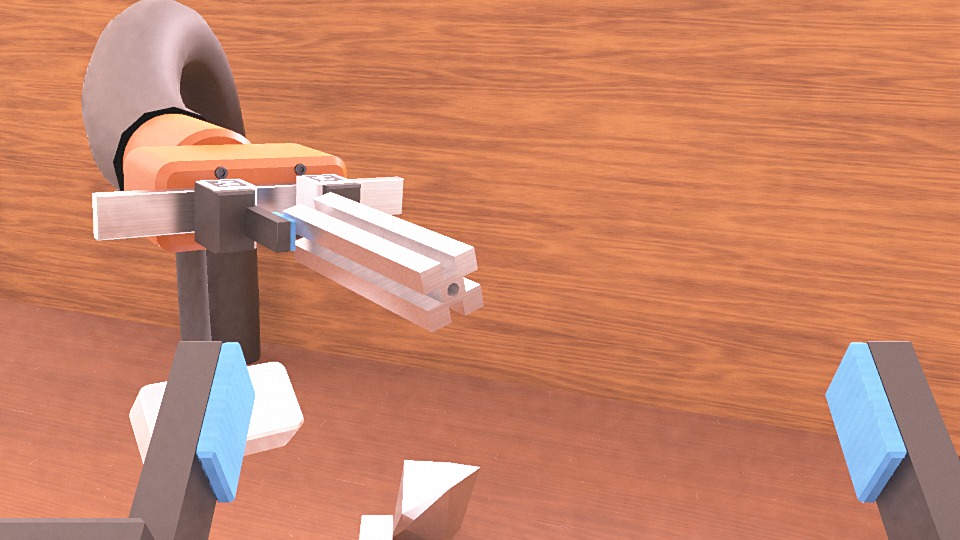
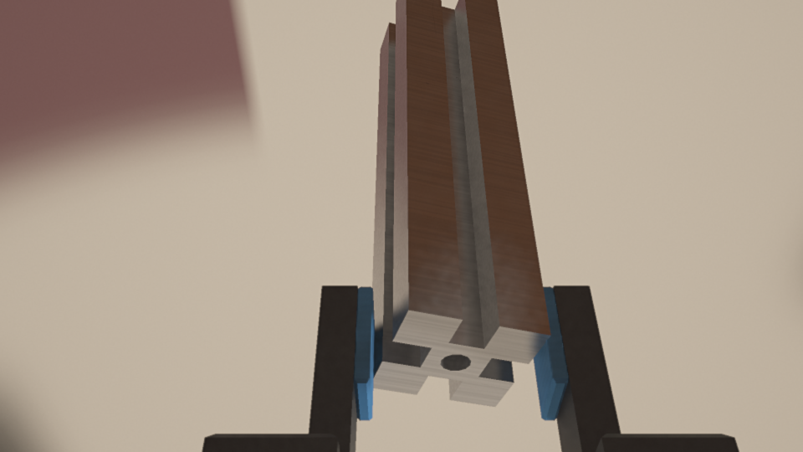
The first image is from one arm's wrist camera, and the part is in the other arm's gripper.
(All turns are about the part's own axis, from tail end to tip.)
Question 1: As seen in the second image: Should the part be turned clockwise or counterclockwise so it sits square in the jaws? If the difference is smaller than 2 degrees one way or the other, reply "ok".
Counterclockwise

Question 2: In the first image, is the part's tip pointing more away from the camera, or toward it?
Toward

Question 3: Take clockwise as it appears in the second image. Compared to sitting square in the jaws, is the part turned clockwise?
Yes
